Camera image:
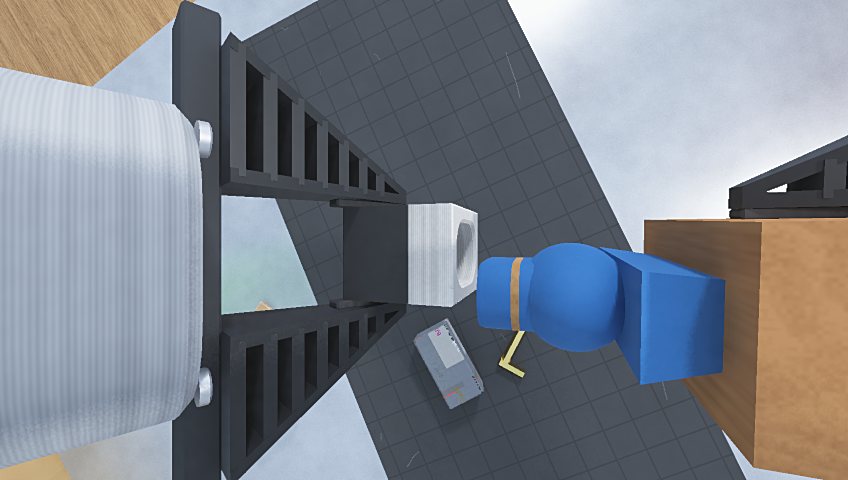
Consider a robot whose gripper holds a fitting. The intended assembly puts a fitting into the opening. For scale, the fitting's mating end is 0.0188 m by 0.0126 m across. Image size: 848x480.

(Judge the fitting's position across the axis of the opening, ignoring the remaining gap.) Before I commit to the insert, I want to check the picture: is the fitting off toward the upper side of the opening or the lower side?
It's off toward the lower side in the picture.
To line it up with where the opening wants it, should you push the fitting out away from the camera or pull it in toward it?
Push out
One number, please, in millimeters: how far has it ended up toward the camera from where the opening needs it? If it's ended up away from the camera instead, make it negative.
+14.1 mm
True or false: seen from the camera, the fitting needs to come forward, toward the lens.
False
